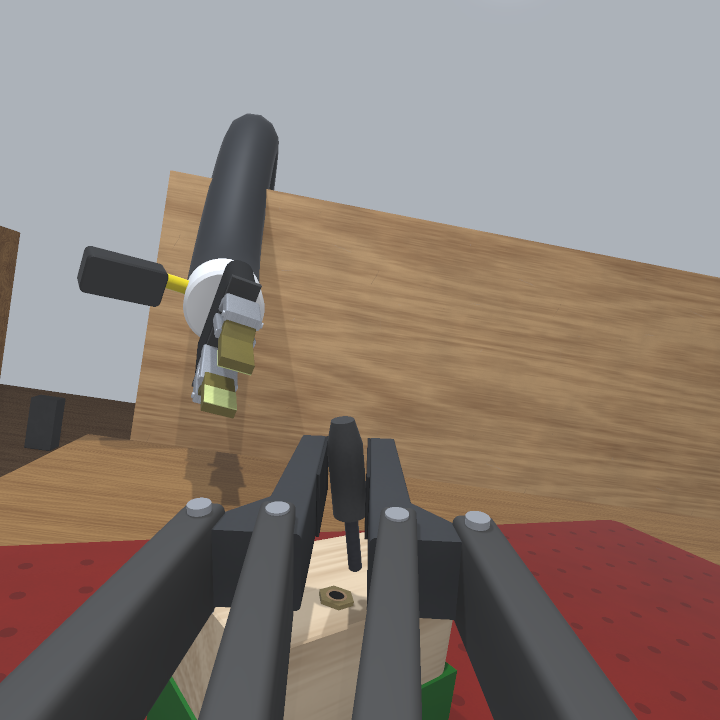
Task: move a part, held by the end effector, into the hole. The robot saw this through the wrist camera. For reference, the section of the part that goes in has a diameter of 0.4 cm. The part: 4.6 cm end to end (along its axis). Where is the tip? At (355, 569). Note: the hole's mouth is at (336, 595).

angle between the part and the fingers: 90°
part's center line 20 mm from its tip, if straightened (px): (366, 502)

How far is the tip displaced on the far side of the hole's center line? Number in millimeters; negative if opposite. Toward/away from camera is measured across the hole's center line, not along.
3

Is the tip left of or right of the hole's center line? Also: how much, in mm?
4 mm right
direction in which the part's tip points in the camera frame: [0.08, 0.98, 0.20]

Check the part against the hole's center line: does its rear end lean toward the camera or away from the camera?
toward

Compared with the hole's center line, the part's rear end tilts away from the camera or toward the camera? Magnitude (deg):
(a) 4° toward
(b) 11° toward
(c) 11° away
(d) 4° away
b
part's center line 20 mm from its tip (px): (350, 506)
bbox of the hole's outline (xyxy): [328, 591, 344, 599]
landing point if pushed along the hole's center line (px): (351, 593)

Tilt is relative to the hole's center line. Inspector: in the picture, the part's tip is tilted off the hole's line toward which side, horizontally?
Right

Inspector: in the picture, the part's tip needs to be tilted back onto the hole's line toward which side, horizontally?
Left
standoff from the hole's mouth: 7 mm
